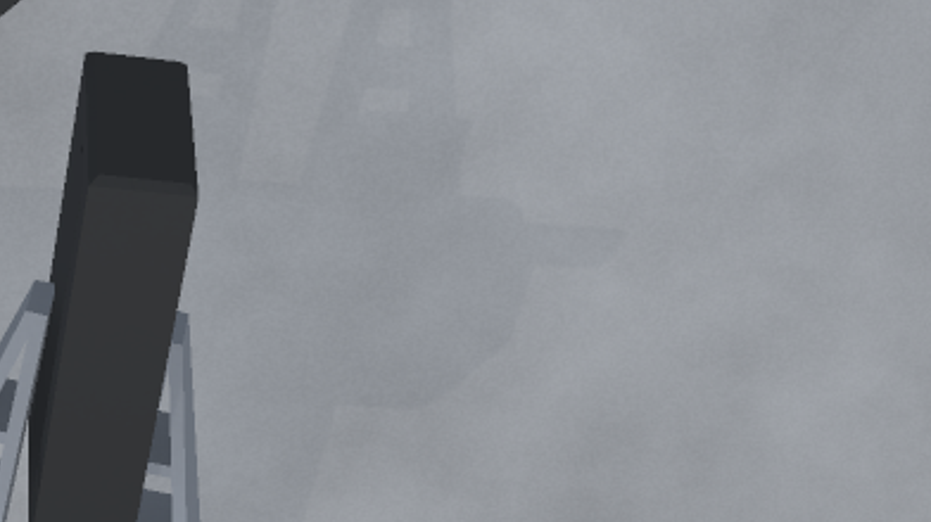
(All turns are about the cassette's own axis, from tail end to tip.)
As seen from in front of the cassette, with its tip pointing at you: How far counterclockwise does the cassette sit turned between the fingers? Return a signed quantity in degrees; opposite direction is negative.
9
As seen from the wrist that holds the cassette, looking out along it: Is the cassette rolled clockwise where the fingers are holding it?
yes
